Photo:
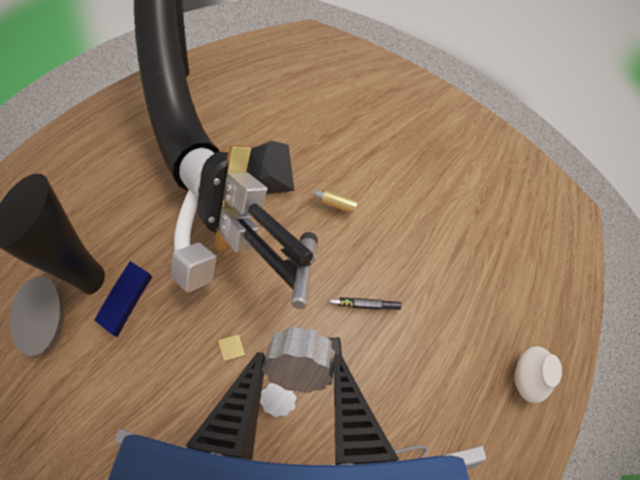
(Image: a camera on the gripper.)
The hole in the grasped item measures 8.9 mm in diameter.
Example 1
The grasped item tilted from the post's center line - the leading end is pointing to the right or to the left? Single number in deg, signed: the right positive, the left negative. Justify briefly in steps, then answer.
Leading end at [301, 349]
10 mm back along its center line: [298, 367]
If it were straight, that would be at [299, 367]
The difference has a component of 1.3 px to the left
At about 2.41 px/mm, that's 1.3 / 2.41 = 0.5 mm
Its rear end leans asin(0.5 / 10) = 3° that way, so its leading end points to the right
=> 3
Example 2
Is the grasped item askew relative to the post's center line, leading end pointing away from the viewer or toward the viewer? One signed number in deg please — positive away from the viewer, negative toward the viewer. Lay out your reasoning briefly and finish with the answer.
Leading end at [301, 349]
10 mm back along its center line: [298, 367]
If it were straight, that would be at [299, 367]
The difference has a component of 0.1 px away from the viewer
At about 1.33 px/mm, that's 0.1 / 1.33 = 0.1 mm
Its rear end leans asin(0.1 / 10) = 1° that way, so its leading end points toward the viewer
=> -1
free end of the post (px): [298, 305]
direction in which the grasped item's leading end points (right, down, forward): [0.07, -0.46, 0.88]
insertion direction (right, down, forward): [0.02, -0.46, 0.89]
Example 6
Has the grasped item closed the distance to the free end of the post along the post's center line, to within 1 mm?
no
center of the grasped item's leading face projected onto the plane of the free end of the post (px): [306, 305]
